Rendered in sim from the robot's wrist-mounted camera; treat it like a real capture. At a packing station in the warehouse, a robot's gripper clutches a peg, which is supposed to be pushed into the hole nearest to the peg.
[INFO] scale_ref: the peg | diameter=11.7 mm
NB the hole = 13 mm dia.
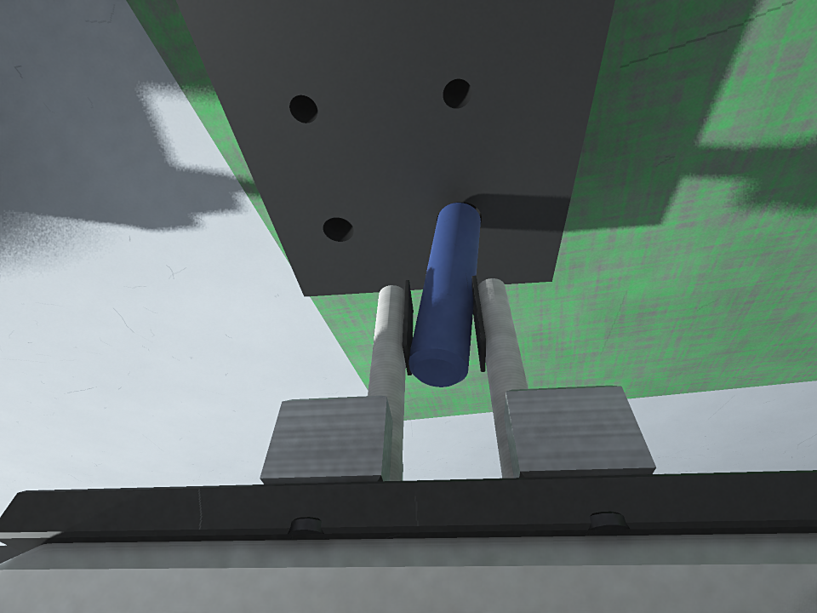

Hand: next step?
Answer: Swing the peg's rear end 8° right and 5° away from the camera, pivoting on its leading end. Shift the peg 4 mm away from the camera. Then guide it straight in.
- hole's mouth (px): (459, 220)
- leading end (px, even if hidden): (459, 218)
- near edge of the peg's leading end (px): (458, 204)
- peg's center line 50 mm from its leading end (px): (438, 363)
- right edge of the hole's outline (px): (481, 217)
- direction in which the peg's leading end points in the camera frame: [0.17, -0.71, 0.69]
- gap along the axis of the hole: 4 mm
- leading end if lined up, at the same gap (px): (460, 230)
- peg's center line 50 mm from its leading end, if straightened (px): (476, 375)
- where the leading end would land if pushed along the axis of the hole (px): (458, 209)
